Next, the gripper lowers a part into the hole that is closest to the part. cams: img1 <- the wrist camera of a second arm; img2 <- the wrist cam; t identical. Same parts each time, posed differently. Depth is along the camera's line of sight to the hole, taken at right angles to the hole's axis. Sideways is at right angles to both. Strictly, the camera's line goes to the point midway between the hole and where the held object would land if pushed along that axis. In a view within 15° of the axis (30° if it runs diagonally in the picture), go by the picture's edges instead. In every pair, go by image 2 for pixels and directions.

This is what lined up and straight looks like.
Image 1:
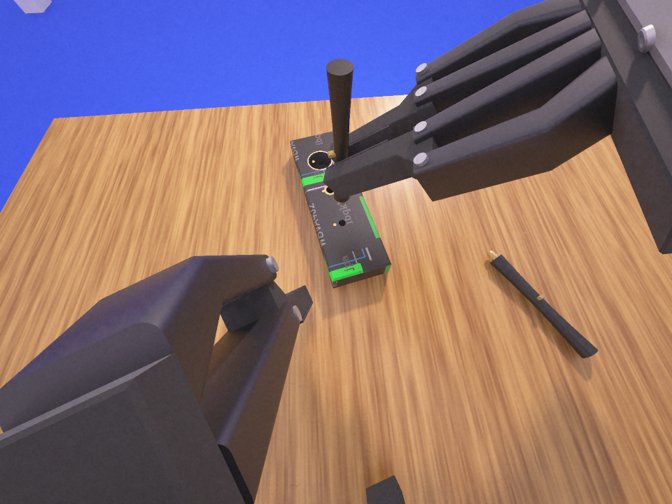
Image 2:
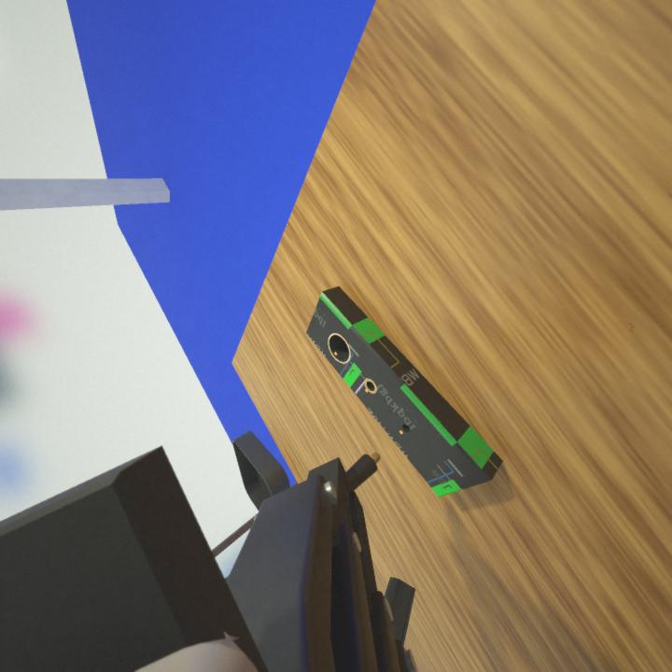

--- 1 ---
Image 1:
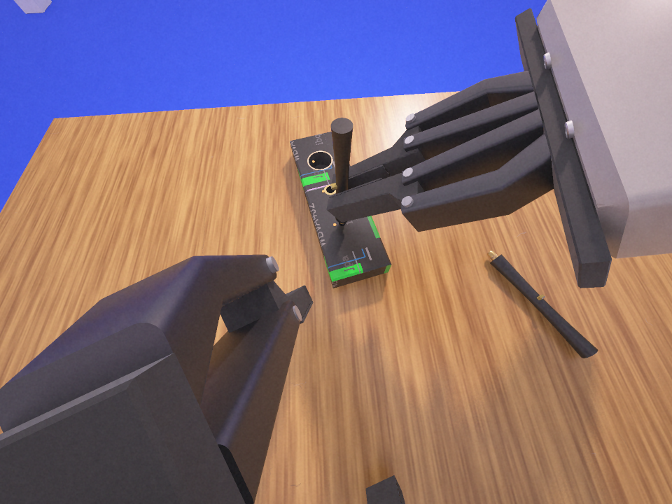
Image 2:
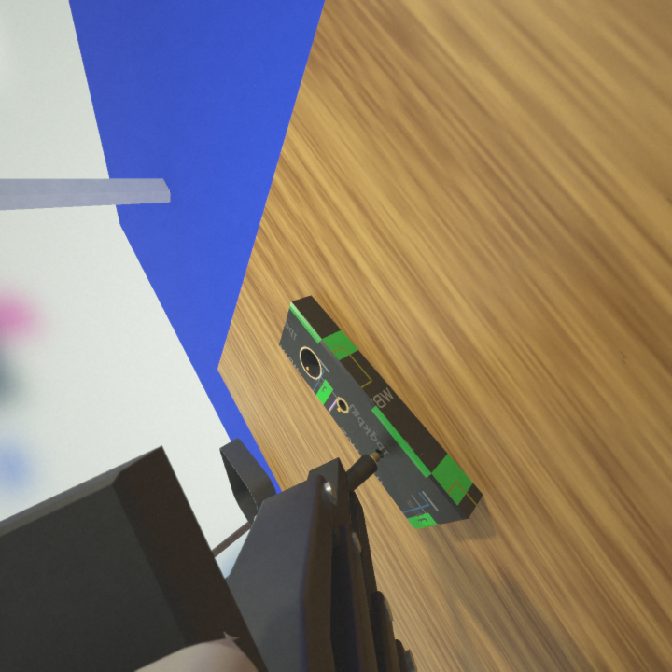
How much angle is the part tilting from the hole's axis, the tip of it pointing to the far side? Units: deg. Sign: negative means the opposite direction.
0.2
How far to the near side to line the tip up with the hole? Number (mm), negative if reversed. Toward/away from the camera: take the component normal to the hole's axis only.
-0.1
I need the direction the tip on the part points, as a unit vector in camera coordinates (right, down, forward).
[0.73, -0.34, 0.60]

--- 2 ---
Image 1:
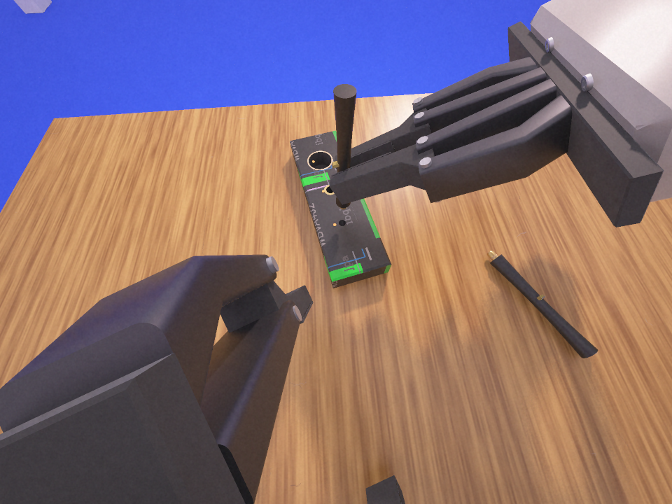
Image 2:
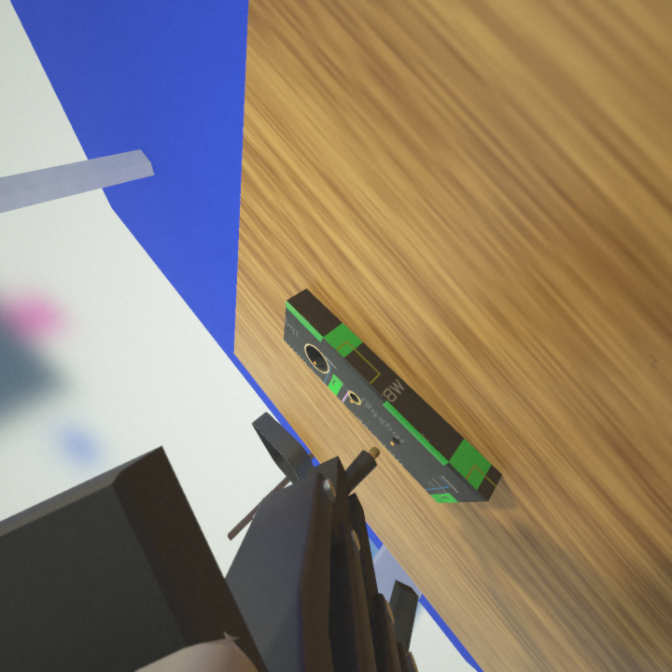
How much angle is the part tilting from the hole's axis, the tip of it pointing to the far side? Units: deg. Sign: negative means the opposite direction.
1.6
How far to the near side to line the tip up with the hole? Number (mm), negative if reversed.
-2.6
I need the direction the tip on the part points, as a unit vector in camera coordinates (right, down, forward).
[0.71, -0.50, 0.49]

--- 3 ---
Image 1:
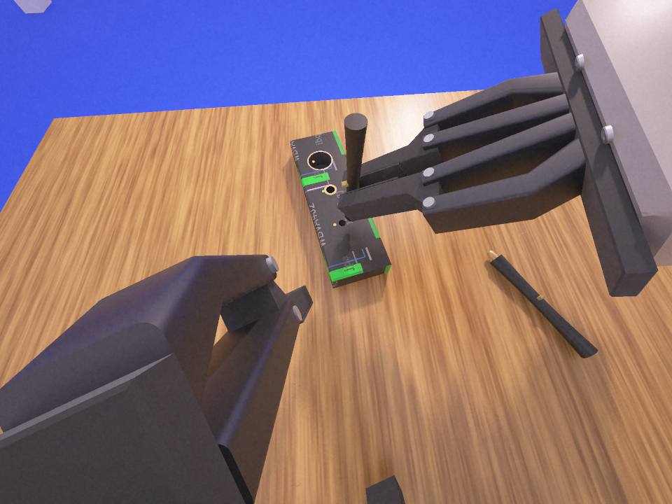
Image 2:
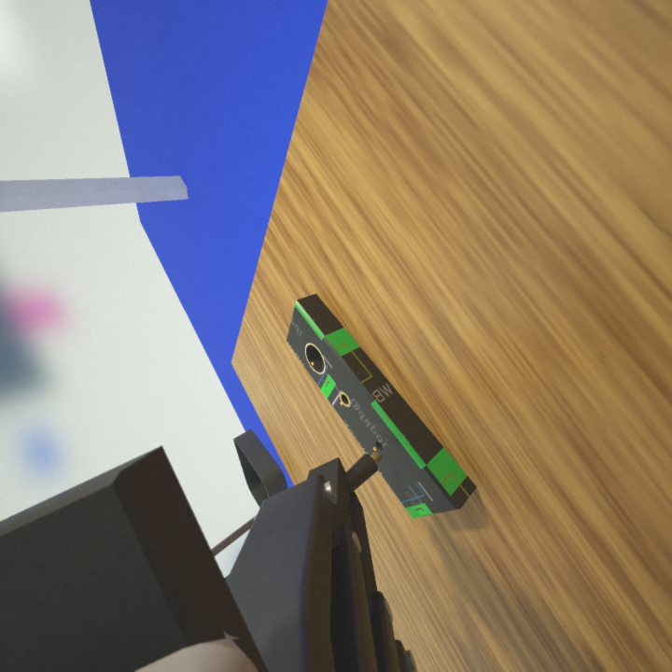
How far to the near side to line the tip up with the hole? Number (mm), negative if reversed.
-5.4
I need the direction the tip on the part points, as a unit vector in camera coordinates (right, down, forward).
[0.75, -0.37, 0.55]
